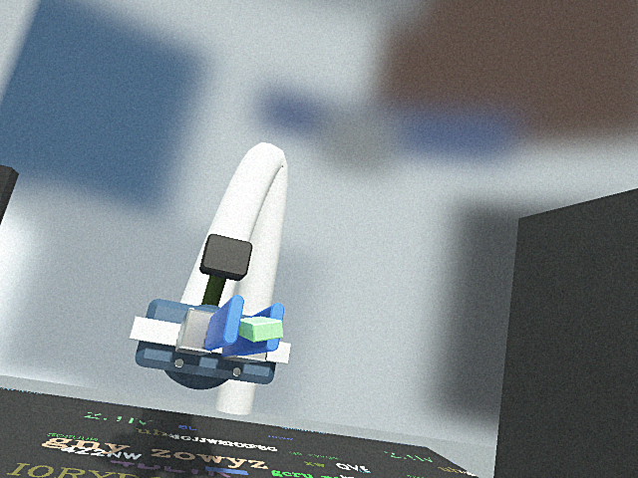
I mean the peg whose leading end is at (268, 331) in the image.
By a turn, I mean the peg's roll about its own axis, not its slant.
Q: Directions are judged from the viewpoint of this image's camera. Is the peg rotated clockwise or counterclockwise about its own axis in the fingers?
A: counterclockwise
